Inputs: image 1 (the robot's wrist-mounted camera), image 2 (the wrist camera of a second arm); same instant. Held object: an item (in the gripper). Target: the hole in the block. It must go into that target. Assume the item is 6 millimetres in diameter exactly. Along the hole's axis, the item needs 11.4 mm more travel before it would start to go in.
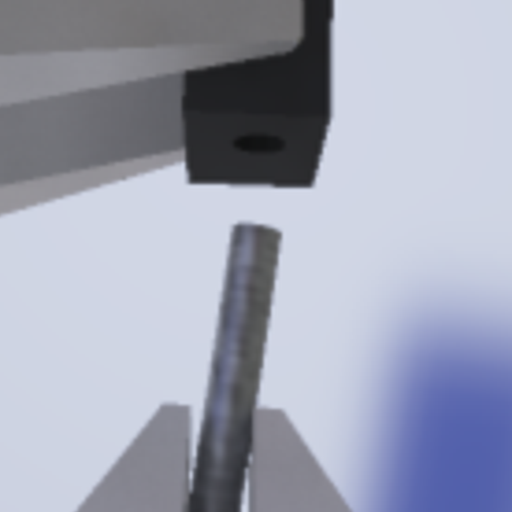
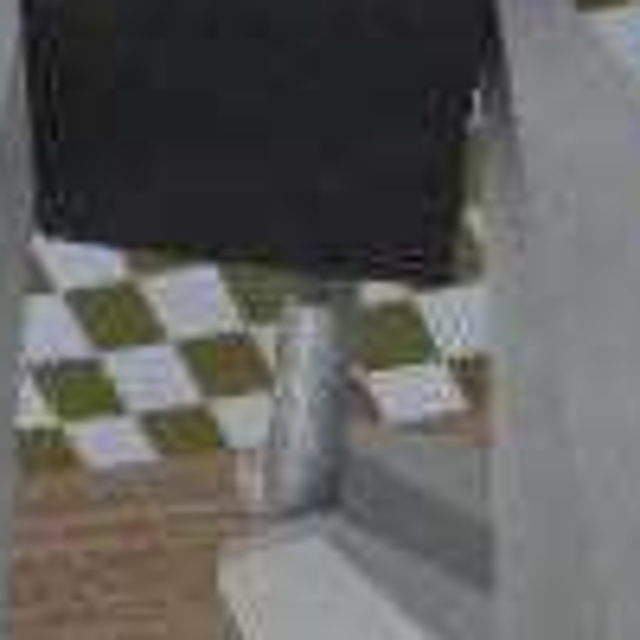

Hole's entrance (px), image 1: (259, 144)
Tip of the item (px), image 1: (256, 230)
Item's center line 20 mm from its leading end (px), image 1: (231, 396)
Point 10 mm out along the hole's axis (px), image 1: (257, 222)
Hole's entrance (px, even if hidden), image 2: (310, 175)
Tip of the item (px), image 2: (322, 280)
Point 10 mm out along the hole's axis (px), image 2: (305, 266)
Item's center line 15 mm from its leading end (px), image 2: (309, 414)
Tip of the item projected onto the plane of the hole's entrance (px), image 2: (328, 178)
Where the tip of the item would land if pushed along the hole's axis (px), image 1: (260, 140)

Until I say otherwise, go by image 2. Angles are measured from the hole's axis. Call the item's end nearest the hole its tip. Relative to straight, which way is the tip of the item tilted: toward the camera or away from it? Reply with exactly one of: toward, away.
away

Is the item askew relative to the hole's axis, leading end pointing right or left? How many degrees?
1° right

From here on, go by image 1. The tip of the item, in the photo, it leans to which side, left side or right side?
right

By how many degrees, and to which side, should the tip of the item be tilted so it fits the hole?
6° to the left
